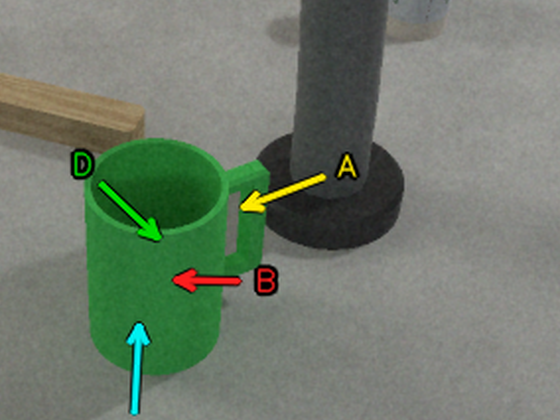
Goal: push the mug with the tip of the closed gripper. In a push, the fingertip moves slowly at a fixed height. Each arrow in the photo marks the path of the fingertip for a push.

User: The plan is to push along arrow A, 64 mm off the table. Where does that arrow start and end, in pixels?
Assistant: From (322, 177) to (244, 206)

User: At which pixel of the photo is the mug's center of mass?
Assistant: (166, 262)

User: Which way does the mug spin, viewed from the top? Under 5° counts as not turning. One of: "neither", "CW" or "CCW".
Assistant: neither
